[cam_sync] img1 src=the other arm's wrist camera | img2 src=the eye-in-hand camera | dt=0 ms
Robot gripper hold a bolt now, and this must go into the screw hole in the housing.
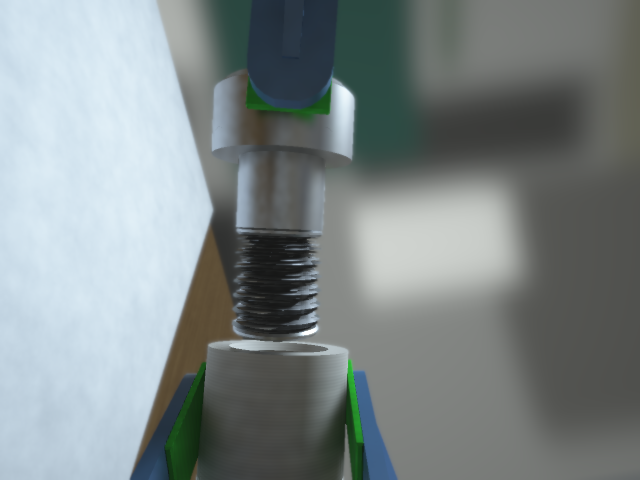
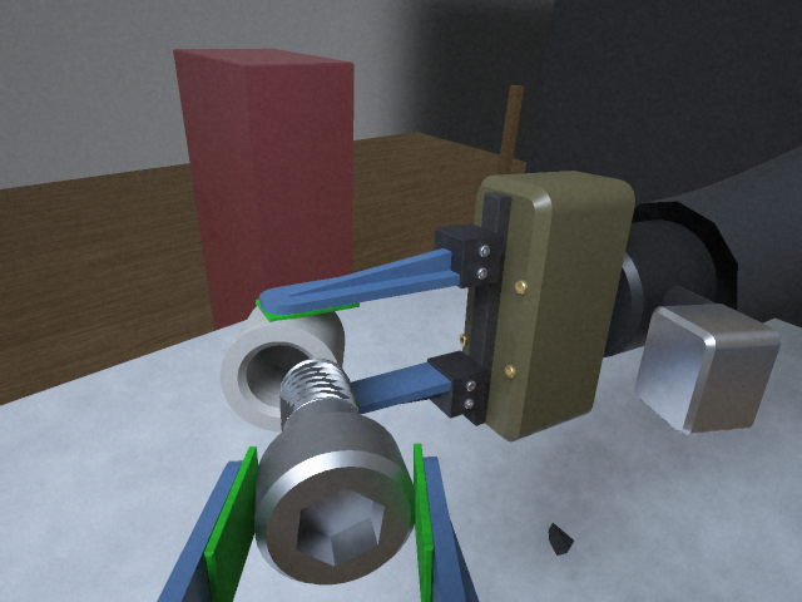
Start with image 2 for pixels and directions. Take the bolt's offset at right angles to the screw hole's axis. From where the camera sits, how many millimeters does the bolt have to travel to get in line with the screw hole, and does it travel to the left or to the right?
10 mm, to the left
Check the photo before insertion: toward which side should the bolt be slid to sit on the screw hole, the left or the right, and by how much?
The left, 10 mm
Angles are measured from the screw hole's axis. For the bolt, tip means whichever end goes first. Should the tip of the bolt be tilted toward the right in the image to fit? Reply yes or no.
yes
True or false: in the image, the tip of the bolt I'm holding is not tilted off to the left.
False
